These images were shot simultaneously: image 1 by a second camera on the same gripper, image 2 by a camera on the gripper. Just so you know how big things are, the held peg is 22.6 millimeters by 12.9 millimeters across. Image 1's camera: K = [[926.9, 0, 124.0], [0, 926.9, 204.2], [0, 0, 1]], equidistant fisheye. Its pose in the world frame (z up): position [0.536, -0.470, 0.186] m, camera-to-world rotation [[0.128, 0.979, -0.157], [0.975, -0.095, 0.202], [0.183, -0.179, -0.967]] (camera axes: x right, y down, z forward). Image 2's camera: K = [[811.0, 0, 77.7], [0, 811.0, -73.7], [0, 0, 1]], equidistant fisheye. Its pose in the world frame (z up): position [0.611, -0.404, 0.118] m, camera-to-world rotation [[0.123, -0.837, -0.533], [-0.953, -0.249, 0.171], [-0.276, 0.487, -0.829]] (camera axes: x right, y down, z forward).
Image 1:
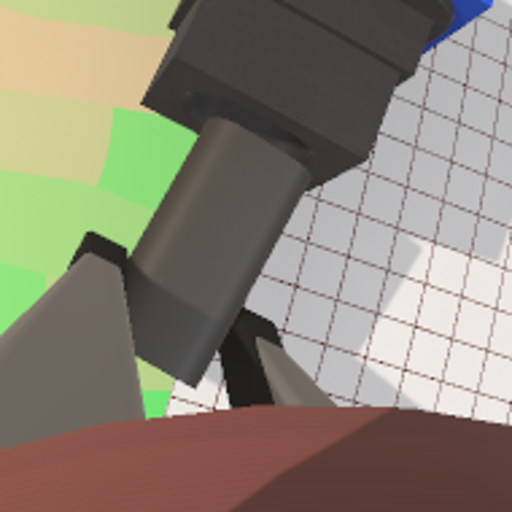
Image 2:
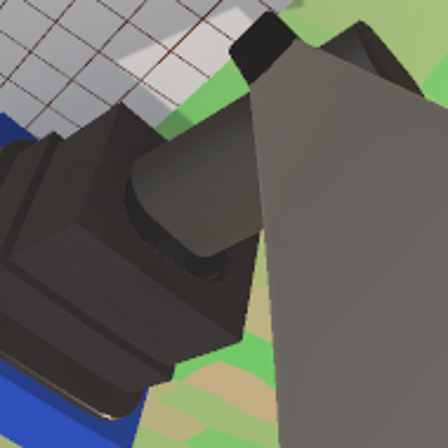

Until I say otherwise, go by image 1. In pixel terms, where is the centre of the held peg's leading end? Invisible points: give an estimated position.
(259, 149)
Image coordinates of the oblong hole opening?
(247, 130)
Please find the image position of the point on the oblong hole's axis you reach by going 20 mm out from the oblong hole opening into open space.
(205, 224)
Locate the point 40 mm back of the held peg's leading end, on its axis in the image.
(154, 336)
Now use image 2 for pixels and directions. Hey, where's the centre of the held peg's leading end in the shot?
(175, 207)
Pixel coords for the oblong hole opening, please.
(181, 221)
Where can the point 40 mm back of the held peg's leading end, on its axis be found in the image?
(372, 94)
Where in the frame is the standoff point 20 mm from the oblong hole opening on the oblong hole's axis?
(267, 176)
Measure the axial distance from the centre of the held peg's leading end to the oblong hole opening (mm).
2.3 mm
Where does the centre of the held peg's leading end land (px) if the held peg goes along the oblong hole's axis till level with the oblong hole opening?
(166, 212)
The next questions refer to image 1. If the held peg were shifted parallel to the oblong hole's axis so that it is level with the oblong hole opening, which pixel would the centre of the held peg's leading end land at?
(264, 138)
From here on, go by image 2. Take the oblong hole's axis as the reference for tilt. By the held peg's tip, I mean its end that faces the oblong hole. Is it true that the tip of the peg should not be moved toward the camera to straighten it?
Yes
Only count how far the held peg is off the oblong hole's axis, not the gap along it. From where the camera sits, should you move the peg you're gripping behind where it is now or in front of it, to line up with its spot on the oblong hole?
Behind
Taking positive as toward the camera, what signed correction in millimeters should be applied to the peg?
-2.4 mm
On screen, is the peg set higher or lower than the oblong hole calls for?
higher
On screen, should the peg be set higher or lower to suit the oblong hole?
lower
